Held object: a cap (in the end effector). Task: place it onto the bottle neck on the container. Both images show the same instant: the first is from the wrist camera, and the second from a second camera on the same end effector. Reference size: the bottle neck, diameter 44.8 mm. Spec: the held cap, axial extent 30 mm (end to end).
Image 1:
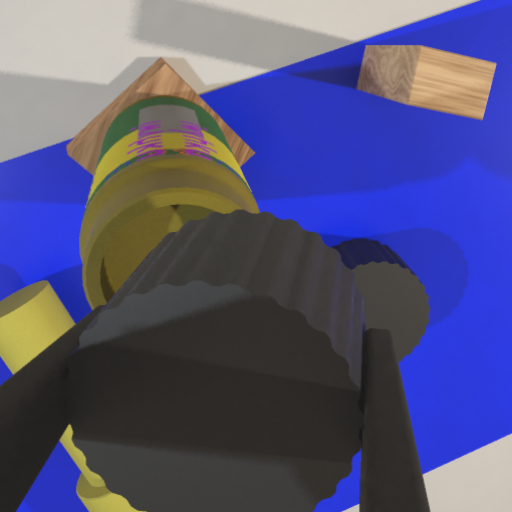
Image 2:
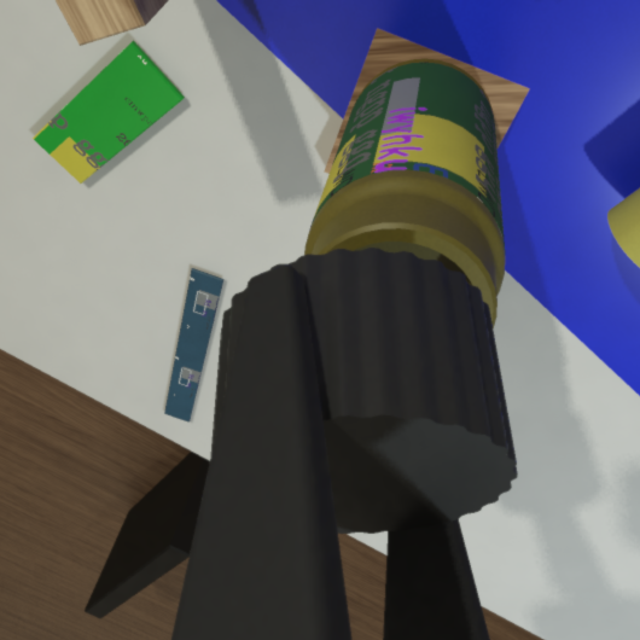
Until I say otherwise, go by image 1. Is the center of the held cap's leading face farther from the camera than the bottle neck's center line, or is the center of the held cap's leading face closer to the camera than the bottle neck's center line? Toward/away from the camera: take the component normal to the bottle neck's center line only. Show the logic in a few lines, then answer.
Image 1: leading end at [248, 318], bottle neck at [179, 272]
Image 2: leading end at [354, 335], bottle neck at [395, 311]
Let g be the gap along the axis, d the offset away from image 1's camera, and s the offset to the right in image 1
s ≈ 13.3 mm
In image 1 it looks 12.1 mm out along the axis: 0.46 g + 0.88 d - 0.08 s = 12.1
In image 2 it looks 5.5 mm out along the axis: 0.58 g - 0.52 d - 0.63 s = 5.5
Solving: g = 25.4 mm, d = 1.7 mm
=> farther

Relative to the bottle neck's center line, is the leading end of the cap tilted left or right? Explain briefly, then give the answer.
Leading end at [248, 318]
30 mm back along its center line: [212, 416]
If it were straight, that would be at [277, 413]
The difference has a component of 64.0 px left
At about 6.11 px/mm, that's 64.0 / 6.11 = 10.5 mm
Its tail end leans asin(10.5 / 30) = 20° that way, so its leading end points right
=> right

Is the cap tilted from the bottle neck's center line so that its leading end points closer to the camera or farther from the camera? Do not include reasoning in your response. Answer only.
farther
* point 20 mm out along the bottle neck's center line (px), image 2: [388, 367]
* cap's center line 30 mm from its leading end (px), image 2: [361, 483]
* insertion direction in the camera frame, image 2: [0.18, -0.61, 0.77]
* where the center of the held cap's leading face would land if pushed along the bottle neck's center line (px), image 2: [368, 266]
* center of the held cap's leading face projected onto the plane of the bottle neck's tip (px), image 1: [233, 265]
